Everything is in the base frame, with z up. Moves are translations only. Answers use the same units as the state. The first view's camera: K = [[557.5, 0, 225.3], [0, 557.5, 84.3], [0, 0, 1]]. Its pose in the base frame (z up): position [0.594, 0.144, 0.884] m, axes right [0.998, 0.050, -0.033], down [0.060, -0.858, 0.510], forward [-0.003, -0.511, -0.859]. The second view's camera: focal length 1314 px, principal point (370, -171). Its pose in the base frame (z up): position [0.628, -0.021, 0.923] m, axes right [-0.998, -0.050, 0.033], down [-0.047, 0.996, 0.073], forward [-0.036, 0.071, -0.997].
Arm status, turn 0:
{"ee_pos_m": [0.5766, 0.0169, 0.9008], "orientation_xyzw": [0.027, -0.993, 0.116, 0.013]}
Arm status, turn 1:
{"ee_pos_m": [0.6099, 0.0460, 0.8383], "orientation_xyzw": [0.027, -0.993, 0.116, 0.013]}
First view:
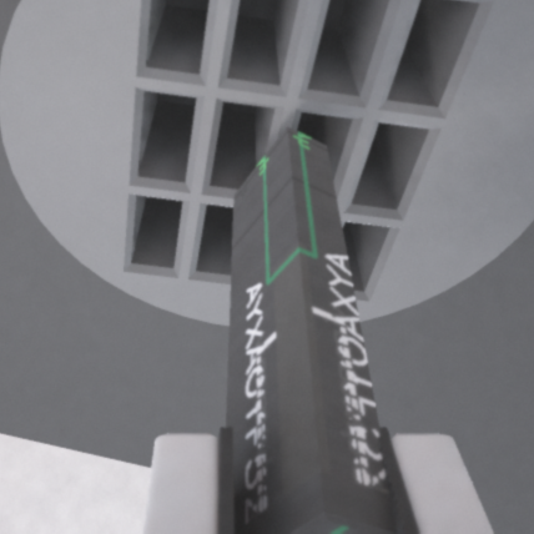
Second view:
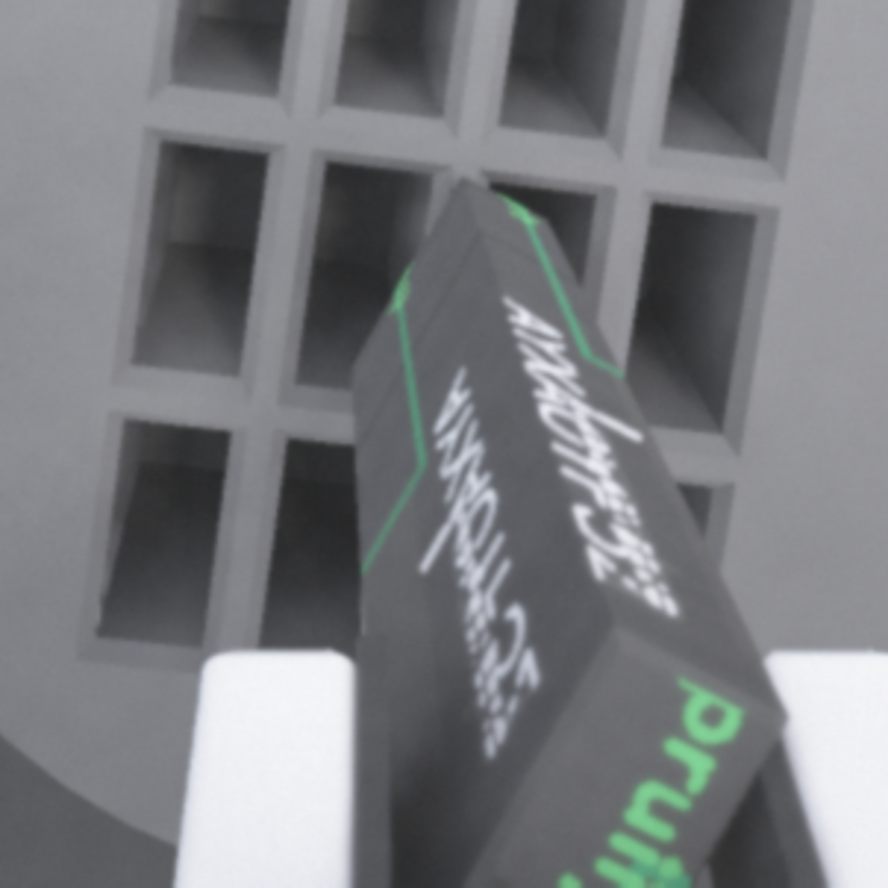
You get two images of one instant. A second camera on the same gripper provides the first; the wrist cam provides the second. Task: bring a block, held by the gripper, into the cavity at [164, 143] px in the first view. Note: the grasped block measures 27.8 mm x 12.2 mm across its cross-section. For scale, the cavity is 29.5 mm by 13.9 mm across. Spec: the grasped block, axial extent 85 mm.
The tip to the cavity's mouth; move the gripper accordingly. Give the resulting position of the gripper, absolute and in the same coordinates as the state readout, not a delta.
[0.5785, 0.0504, 0.8354]
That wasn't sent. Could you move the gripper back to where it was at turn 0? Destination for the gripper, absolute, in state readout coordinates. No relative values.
[0.5766, 0.0169, 0.9008]
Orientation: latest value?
[0.027, -0.993, 0.116, 0.013]
